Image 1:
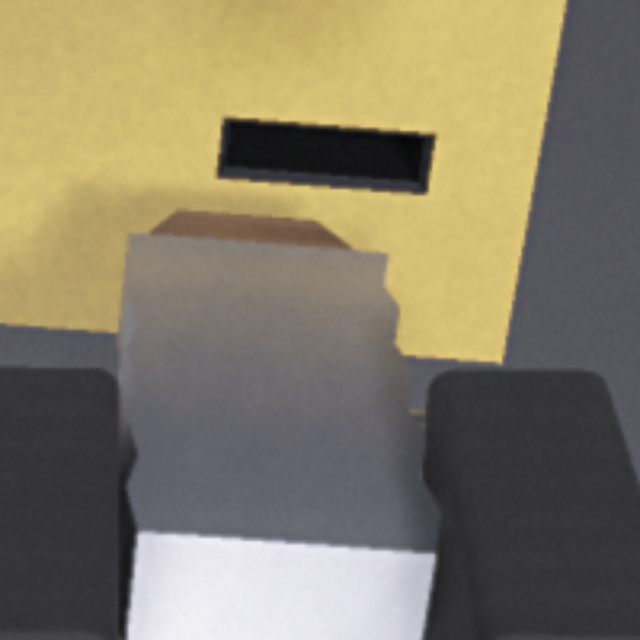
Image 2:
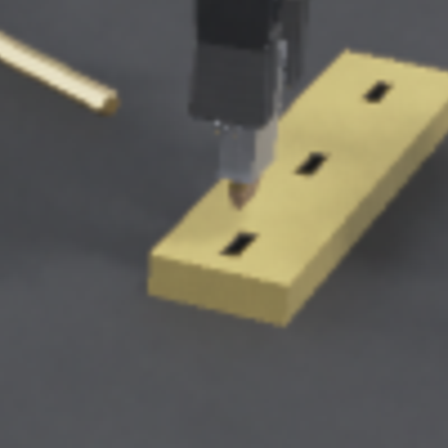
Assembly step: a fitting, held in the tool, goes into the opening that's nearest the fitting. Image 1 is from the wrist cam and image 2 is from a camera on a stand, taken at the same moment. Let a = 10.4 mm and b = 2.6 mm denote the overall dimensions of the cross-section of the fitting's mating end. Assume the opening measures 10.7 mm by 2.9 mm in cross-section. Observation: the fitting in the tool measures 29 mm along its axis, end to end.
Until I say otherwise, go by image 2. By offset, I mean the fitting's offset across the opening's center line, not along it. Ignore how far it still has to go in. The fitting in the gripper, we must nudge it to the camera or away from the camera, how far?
To the camera, 5 mm.
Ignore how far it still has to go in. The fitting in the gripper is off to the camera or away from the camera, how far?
Away from the camera, 5 mm.
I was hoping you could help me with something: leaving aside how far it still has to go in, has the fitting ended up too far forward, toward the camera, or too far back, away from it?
back
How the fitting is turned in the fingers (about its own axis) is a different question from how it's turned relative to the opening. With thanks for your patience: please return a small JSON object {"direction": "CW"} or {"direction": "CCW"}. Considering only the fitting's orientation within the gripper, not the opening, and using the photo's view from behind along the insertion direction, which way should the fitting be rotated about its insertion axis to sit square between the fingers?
{"direction": "CCW"}
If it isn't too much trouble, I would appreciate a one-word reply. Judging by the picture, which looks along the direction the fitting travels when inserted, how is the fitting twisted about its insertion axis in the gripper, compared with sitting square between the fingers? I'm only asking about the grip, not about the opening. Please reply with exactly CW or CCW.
CW
